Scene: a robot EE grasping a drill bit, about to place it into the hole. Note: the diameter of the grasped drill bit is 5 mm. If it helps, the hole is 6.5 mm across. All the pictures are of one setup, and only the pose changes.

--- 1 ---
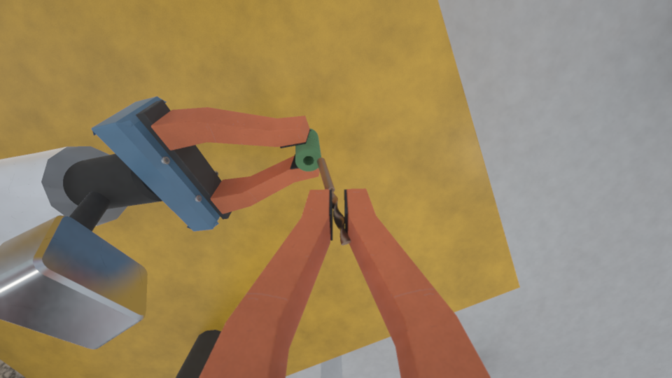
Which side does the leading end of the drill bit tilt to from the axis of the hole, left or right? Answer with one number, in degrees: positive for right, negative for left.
-7
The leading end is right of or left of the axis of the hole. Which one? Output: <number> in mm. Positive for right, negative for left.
7.1
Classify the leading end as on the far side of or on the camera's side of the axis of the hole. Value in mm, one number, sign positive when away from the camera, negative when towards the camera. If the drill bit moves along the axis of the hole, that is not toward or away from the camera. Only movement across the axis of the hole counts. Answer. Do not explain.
-1.6

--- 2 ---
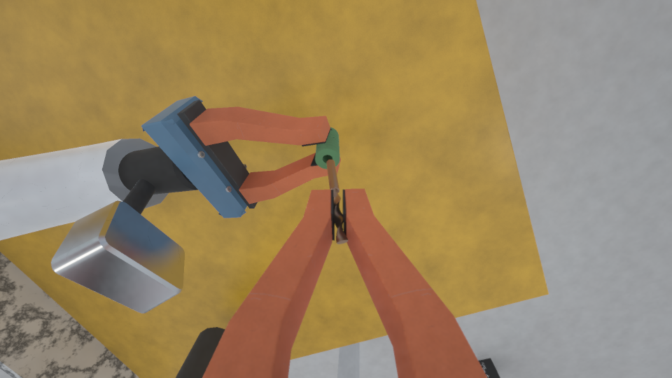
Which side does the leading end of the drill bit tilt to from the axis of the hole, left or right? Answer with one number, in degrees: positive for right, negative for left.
-5
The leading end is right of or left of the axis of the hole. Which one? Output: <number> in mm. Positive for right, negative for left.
1.8
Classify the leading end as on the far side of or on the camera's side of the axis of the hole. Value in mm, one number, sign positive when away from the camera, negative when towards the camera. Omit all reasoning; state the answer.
-4.0

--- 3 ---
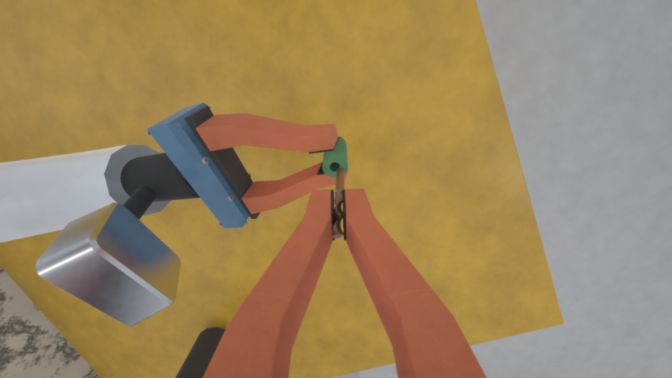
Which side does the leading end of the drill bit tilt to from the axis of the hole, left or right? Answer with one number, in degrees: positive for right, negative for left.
2
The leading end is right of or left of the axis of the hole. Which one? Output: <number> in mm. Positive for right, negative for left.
3.5
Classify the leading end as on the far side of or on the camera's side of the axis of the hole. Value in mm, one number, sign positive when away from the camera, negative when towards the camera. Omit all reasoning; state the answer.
1.2
